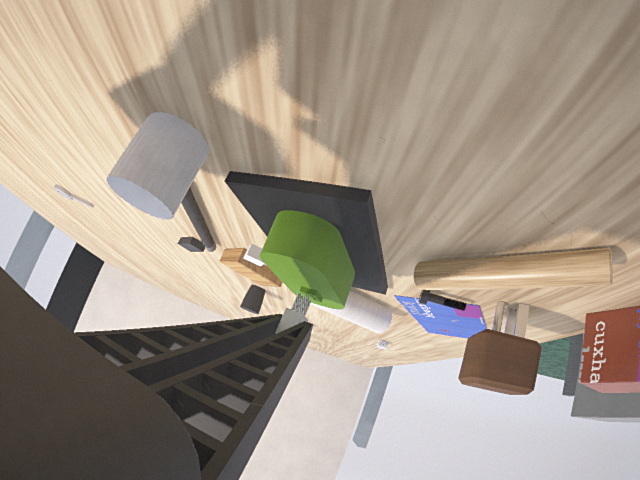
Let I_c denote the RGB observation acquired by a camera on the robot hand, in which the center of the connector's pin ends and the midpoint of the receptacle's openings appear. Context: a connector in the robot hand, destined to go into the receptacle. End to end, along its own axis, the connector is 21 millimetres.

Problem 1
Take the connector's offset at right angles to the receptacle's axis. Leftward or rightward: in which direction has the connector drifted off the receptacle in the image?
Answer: Leftward
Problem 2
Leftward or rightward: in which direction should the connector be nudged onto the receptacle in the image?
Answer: Rightward
